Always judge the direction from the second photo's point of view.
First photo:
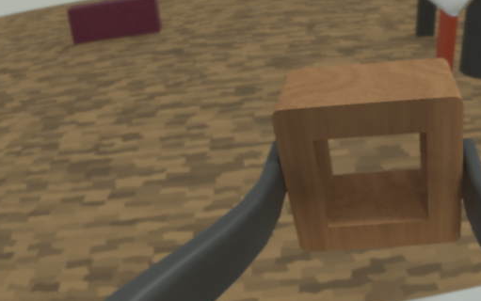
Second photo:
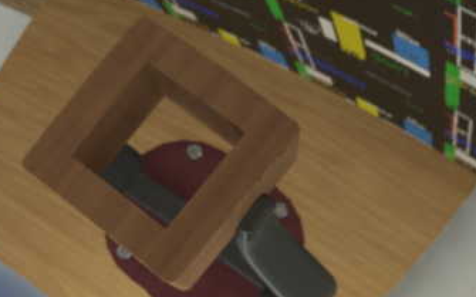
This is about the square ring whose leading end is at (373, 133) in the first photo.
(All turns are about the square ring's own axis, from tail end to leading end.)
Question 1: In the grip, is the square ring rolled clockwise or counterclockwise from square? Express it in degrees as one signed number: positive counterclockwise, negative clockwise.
-4.3
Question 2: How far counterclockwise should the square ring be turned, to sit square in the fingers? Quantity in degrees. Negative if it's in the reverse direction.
4.3
